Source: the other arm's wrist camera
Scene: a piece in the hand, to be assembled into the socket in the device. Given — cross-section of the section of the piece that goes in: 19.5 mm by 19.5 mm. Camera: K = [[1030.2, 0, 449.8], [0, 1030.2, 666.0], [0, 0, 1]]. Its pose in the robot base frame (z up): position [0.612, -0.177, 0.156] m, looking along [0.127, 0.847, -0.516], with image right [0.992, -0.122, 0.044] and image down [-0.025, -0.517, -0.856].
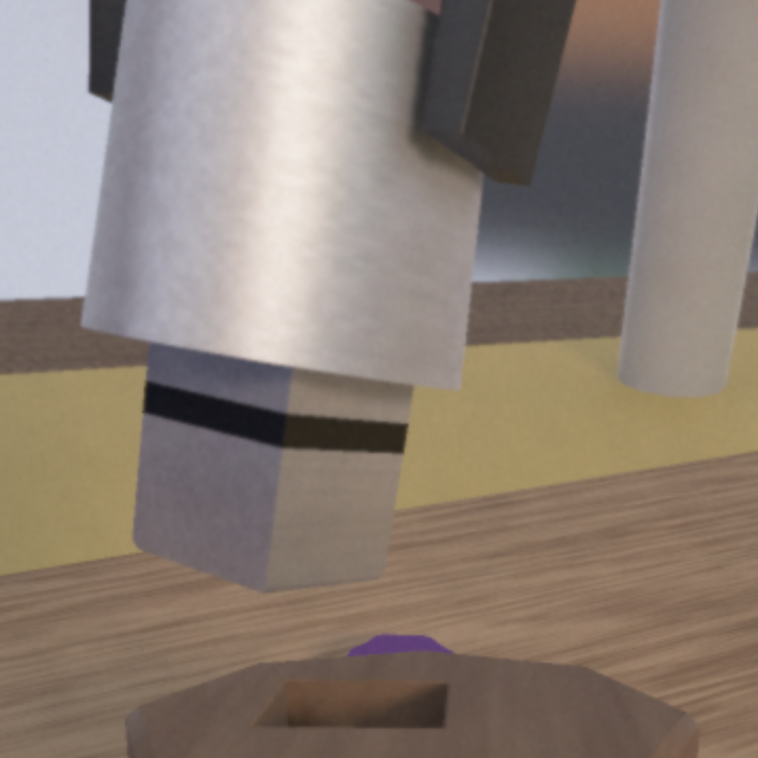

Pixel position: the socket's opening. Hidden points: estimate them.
[357, 701]
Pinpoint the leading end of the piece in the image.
[260, 564]
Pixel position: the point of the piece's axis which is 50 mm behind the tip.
[322, 62]
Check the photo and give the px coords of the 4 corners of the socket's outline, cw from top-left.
[286, 679], [448, 681], [442, 727], [251, 725]
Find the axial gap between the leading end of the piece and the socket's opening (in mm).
15 mm
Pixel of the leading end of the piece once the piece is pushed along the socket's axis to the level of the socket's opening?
[265, 699]
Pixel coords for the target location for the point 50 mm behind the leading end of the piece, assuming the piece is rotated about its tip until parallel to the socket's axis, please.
[241, 62]
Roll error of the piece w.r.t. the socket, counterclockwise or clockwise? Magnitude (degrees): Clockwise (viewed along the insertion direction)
clockwise, 32°
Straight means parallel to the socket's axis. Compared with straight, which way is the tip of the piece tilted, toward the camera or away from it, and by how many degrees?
Away from the camera, 4°
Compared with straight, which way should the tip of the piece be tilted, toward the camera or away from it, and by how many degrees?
Toward the camera, 4°
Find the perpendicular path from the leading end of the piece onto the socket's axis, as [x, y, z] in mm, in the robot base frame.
[10.3, -2.2, 0.7]
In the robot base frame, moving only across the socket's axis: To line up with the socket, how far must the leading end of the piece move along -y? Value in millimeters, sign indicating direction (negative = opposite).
2
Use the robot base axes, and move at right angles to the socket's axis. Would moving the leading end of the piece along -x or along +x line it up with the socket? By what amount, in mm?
+x, 10 mm
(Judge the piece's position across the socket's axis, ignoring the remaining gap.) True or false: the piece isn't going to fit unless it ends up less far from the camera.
True
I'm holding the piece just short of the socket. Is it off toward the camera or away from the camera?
It's off away from the camera.
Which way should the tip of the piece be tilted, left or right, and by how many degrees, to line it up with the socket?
Right, 9 degrees
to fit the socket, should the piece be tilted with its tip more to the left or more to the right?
right
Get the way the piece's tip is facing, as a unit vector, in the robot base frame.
[-0.16, -0.23, -0.96]
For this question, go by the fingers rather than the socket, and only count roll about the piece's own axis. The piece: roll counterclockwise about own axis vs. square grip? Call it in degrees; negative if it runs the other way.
-13
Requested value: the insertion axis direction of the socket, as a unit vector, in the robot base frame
[0.00, -0.31, -0.95]
